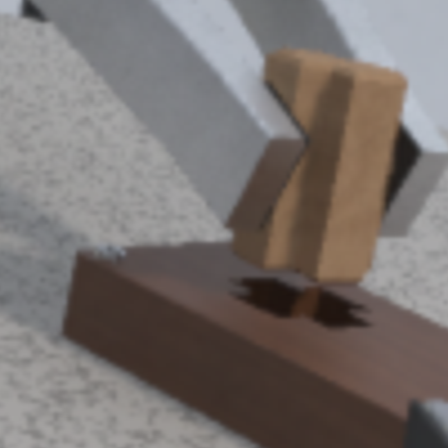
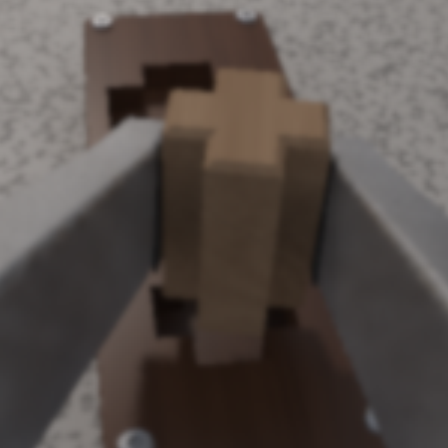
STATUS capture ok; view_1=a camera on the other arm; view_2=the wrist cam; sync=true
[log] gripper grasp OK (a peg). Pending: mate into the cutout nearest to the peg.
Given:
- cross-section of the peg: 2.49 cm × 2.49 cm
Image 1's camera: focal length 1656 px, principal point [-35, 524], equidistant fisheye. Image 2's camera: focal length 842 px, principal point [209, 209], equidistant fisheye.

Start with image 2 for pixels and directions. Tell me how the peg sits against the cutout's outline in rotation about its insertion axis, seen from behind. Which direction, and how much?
Clockwise, 12.6 degrees
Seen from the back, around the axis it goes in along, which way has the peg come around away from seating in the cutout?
Clockwise
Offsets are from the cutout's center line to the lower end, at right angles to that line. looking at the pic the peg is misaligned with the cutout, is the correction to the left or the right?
to the left
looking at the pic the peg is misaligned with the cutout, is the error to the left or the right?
to the right
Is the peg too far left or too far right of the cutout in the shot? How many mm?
Right, 2 mm
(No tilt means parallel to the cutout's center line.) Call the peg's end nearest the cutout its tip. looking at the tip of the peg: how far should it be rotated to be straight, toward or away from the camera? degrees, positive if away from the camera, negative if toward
-2.4°
